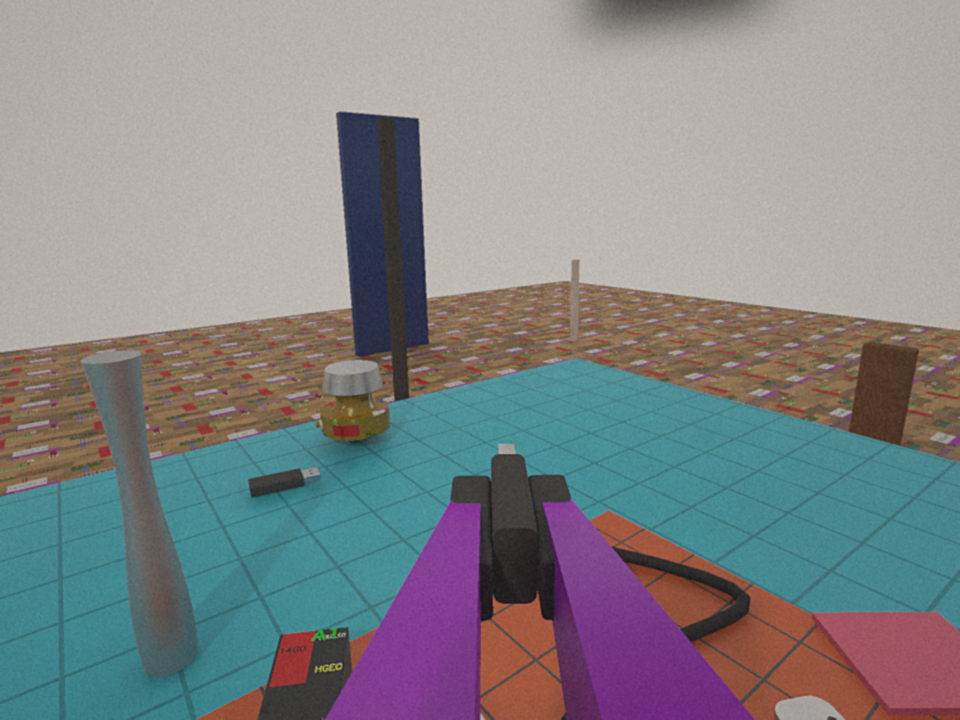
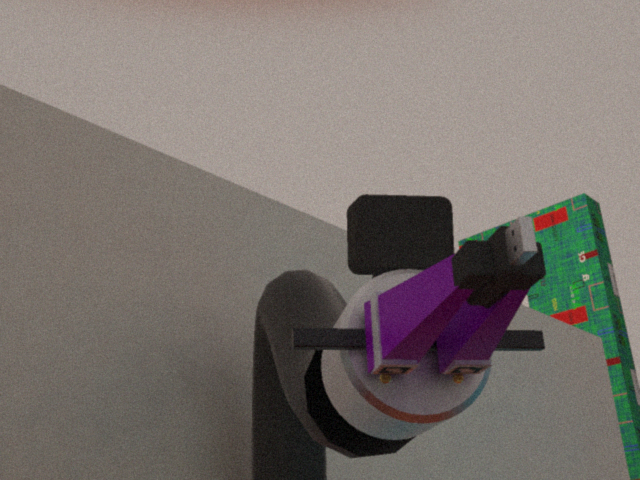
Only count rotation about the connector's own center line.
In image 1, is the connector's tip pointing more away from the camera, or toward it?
Away
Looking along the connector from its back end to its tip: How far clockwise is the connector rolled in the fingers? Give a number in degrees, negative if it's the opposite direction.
1
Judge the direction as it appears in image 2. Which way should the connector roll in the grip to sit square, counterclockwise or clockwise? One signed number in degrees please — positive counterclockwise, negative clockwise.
-1
